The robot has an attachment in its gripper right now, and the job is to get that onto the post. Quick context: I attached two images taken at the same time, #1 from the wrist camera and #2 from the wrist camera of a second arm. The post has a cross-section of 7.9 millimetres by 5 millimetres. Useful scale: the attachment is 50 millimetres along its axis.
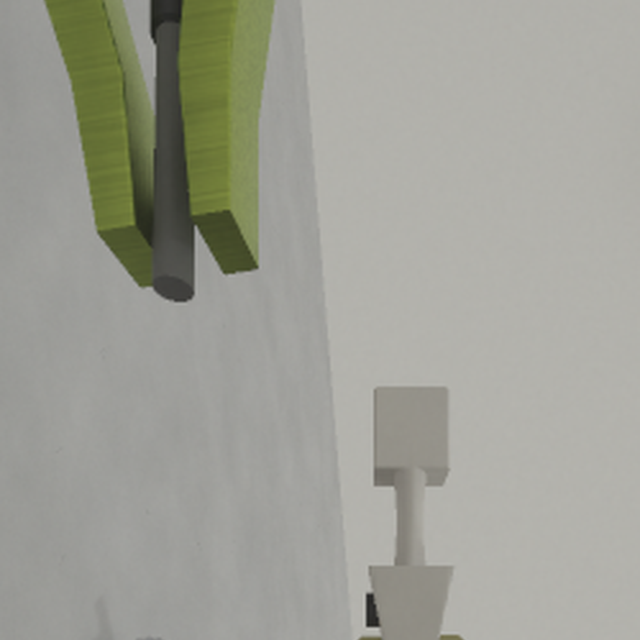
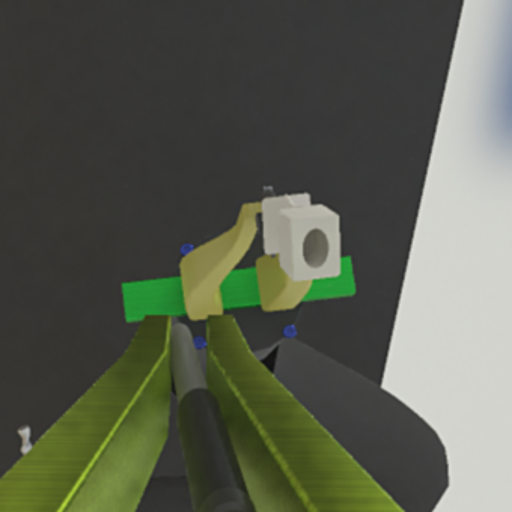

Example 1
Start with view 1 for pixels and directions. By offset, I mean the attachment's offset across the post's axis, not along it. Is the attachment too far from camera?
Yes

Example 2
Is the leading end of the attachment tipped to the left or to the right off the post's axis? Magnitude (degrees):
right, 1 deg

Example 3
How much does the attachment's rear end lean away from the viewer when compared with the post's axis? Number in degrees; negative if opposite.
3

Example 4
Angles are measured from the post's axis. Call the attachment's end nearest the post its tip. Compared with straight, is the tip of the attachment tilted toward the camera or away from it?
The tip is tilted 3° toward the camera.

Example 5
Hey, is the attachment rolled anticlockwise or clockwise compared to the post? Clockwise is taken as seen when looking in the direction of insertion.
clockwise
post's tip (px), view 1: (173, 289)
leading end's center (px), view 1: (410, 399)
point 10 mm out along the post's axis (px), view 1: (172, 363)
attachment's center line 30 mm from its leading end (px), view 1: (409, 611)
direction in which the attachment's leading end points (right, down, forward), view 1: [0.00, -0.99, 0.12]
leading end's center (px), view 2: (315, 248)
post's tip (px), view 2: (179, 342)
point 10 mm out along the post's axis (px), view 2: (175, 327)
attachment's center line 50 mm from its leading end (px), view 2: (263, 204)
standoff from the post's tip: 11.1 mm
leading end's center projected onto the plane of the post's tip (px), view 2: (330, 259)
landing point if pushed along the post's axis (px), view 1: (407, 325)
